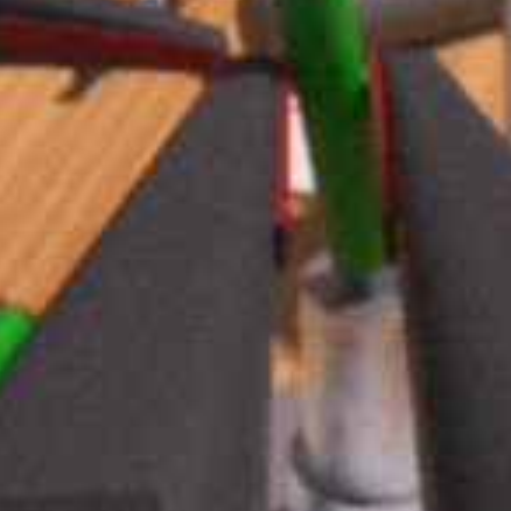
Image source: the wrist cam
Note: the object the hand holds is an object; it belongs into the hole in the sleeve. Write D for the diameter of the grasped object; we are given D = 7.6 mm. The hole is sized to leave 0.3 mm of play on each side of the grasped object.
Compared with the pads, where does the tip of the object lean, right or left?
Right
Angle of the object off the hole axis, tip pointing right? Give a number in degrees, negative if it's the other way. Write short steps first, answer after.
Tip at (365, 257)
20 mm back along its center line: (329, 81)
If it were straight, that would be at (360, 85)
The difference has a component of 31.5 px left
At about 9.7 px/mm, that's 31.5 / 9.7 = 3.2 mm
Its upper end leans asin(3.2 / 20) = 9° that way, so its tip points right
Final answer: 9
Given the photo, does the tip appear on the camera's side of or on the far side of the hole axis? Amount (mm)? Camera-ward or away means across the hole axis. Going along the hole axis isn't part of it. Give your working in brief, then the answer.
Tip at (365, 257), hole at (369, 277)
Gap along the axis ≈ 3.0 mm
Pushed straight in, it lands at (366, 282)
Its miss has a component of 4.4 px towards the camera
Scale that way ≈ 5.01 px/mm
Offset = 4.4 / 5.01 = 0.9 mm
Final answer: Camera's side, 0.9 mm
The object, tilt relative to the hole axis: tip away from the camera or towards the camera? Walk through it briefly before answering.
If it were straight, the object would be seen about 59° from end-on
It's seen about 65° from end-on
Its upper end leans 65 - 59 = 6° away from the camera, so its tip points towards the camera
Final answer: Towards
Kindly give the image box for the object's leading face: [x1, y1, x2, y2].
[330, 240, 400, 274]
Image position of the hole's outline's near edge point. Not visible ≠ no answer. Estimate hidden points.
(370, 298)
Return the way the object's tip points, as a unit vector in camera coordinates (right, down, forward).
[0.20, 0.96, 0.22]
